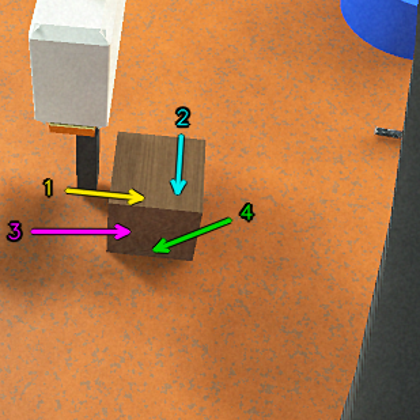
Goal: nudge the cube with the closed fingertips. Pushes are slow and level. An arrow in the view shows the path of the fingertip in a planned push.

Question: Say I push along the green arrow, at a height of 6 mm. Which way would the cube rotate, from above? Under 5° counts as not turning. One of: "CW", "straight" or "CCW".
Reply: CW
